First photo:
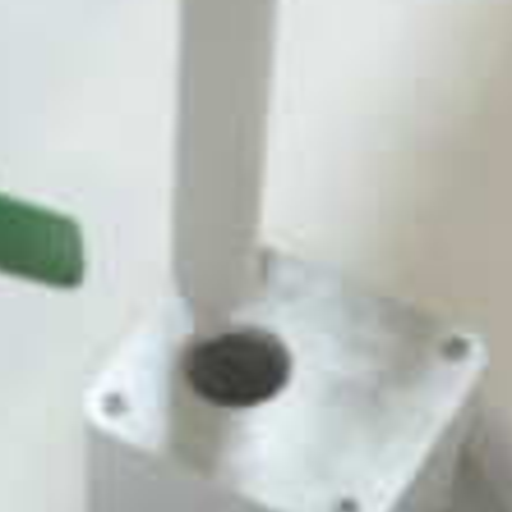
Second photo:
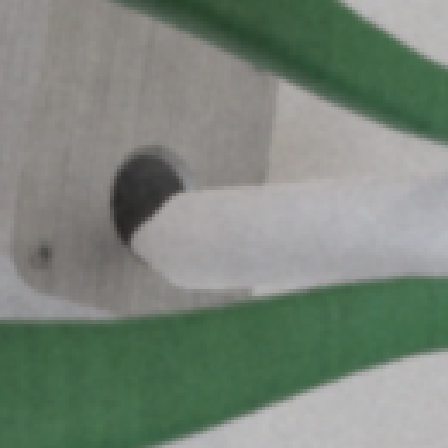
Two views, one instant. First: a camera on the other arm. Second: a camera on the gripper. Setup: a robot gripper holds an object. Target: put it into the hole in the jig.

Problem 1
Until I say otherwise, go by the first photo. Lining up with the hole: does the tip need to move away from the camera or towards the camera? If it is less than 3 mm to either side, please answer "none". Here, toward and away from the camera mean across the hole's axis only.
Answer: towards
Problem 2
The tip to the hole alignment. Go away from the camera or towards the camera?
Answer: towards
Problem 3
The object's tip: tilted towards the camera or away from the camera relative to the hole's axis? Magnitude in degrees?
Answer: towards, 7°
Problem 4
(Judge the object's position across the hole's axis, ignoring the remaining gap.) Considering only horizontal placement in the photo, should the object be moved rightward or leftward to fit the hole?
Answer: It should be moved rightward.
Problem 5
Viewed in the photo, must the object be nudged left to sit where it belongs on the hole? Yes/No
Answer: No
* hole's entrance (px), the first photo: [235, 364]
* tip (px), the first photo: [209, 332]
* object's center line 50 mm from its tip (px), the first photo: [224, 76]
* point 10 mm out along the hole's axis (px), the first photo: [239, 323]
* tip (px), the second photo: [140, 243]
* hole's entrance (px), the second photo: [156, 206]
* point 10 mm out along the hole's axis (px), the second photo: [201, 200]
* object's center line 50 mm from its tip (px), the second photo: [364, 231]
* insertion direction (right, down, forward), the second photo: [-0.83, 0.00, 0.56]
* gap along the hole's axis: 1.0 mm
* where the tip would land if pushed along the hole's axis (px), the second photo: [136, 243]
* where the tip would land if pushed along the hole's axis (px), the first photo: [209, 336]
